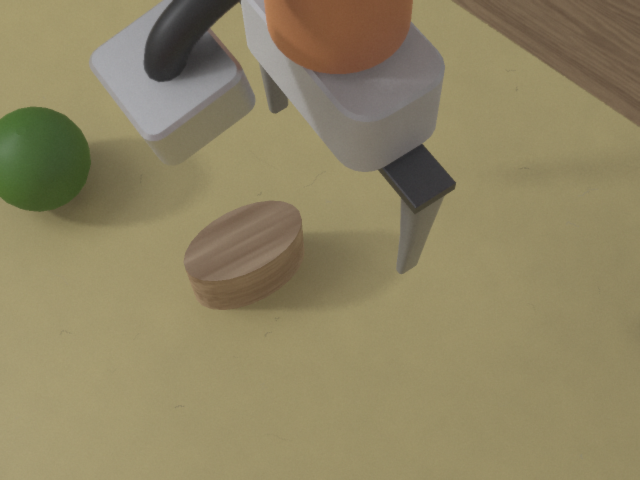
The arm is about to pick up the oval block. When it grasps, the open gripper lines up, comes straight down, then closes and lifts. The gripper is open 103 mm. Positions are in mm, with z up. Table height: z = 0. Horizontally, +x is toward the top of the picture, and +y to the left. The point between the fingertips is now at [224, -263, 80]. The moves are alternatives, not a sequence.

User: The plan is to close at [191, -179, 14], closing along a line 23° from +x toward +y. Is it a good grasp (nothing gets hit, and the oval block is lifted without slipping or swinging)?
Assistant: No.

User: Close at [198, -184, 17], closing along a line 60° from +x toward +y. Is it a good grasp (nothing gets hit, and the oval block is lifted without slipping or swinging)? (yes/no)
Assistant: no

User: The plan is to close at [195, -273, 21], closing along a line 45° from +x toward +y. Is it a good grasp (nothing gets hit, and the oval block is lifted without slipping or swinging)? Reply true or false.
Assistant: false

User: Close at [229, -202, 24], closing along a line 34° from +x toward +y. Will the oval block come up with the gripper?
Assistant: Yes.

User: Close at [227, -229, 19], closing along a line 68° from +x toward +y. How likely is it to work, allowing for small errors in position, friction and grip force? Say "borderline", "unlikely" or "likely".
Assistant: unlikely
